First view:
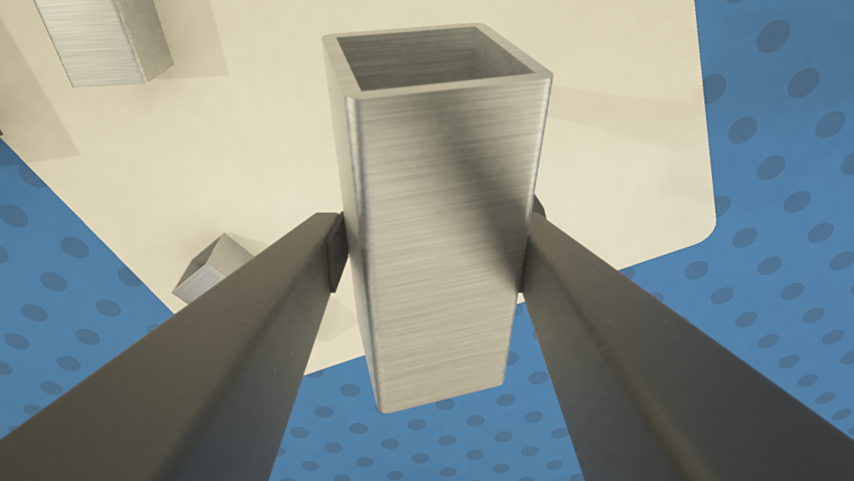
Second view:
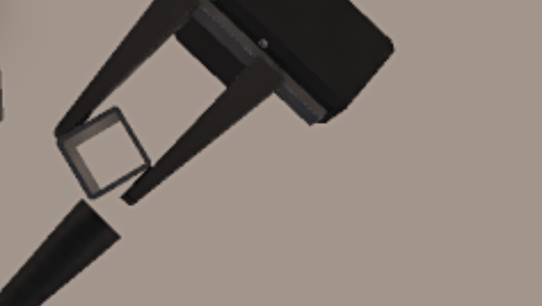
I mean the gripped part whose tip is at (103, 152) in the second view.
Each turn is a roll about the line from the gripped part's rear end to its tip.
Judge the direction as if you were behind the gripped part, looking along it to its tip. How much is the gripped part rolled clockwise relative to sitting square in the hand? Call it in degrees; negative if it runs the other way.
-16

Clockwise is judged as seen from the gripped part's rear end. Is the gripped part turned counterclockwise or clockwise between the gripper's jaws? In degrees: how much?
Counterclockwise, 16 degrees

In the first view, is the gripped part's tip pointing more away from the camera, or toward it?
Away
